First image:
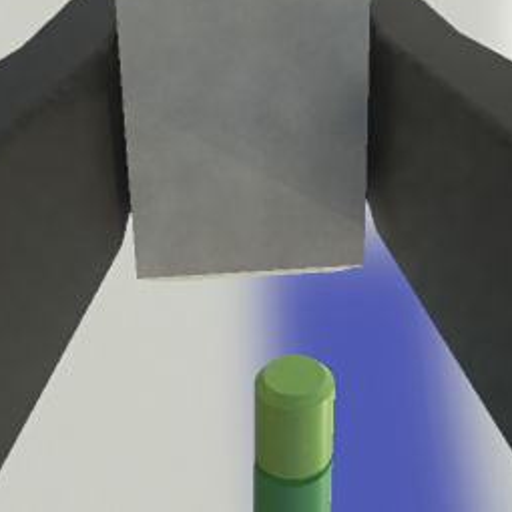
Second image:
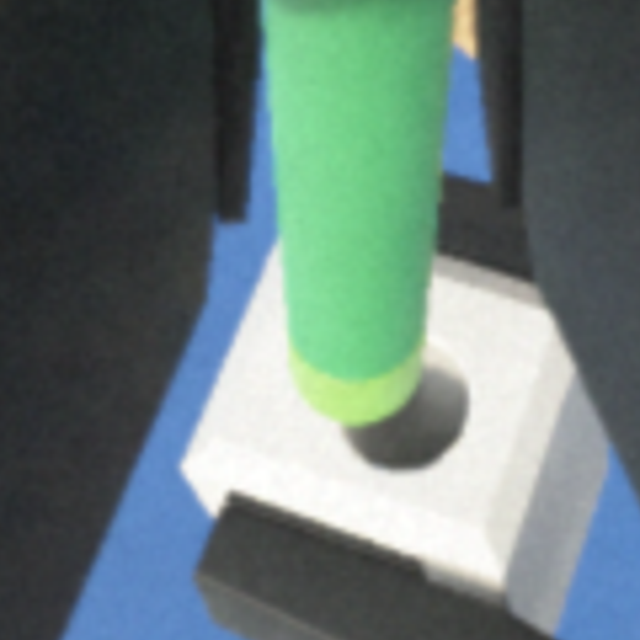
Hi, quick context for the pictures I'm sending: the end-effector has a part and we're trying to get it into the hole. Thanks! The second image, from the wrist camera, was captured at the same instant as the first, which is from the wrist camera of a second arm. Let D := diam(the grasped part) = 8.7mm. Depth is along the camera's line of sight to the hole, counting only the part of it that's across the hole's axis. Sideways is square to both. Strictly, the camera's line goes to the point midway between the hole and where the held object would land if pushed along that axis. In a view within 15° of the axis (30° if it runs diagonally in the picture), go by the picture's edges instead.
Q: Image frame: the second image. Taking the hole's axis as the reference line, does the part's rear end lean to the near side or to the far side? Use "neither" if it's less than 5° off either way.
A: neither
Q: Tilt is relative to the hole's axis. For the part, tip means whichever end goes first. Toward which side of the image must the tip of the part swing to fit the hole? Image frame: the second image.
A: Right
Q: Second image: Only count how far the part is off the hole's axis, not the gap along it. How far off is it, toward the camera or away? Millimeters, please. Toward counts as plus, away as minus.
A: +2.0 mm
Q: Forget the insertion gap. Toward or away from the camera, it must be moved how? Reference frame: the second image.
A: Away from the camera
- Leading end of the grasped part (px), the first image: [294, 374]
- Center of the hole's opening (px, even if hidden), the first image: [264, 222]
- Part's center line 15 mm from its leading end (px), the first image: [292, 492]
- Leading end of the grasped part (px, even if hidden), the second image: [356, 358]
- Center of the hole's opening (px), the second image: [405, 402]
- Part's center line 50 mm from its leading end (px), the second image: [360, 42]
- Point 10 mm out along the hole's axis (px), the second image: [391, 360]
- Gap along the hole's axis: 19.5 mm
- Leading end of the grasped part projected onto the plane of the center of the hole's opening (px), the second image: [387, 441]
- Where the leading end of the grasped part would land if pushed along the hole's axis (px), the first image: [293, 219]
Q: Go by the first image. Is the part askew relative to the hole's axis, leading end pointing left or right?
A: Right
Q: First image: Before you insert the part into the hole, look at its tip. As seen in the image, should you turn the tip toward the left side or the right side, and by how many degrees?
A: The left side, 2 degrees
